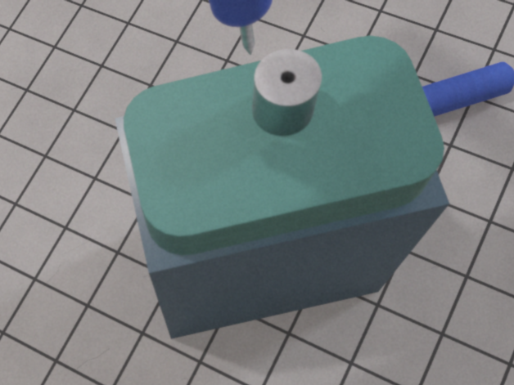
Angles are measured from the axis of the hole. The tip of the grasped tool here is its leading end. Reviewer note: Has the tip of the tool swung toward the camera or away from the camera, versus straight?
The tip has swung 5° away from the camera.
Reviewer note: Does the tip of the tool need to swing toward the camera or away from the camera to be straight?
The tip needs to swing 5° toward the camera.
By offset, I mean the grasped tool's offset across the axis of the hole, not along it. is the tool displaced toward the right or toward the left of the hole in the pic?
toward the left
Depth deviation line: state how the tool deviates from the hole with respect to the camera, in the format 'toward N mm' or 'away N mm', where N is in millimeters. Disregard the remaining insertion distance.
away 2.9 mm
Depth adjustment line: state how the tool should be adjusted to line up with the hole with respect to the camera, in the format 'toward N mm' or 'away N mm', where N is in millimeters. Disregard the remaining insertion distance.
toward 2.9 mm
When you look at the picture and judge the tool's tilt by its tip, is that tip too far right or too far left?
The tip is too far right.
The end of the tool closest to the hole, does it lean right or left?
It leans right.
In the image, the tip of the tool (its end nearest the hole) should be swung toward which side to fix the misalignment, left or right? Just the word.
left
